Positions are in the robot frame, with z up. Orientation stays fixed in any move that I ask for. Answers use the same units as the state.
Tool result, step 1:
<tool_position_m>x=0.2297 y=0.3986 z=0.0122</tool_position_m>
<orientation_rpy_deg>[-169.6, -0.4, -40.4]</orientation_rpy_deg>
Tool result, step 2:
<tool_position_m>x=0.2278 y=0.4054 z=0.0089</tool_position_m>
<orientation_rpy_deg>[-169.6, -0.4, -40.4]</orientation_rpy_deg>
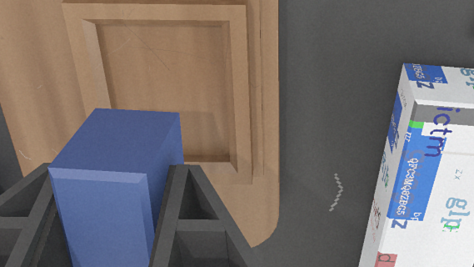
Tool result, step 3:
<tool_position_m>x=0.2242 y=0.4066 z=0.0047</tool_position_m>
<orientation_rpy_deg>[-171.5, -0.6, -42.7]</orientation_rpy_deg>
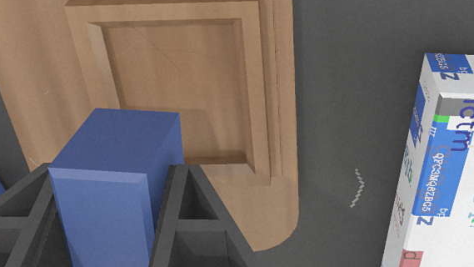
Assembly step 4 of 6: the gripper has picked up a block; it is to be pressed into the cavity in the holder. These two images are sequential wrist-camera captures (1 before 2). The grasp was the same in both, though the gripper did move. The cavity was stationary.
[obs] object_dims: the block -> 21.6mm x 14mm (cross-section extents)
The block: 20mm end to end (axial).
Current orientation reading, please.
[-171.5, -0.6, -42.7]

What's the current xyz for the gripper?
x=0.2242 y=0.4066 z=0.0047

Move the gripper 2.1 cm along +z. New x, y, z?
x=0.2242 y=0.4066 z=0.0257

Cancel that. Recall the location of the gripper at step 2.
x=0.2278 y=0.4054 z=0.0089
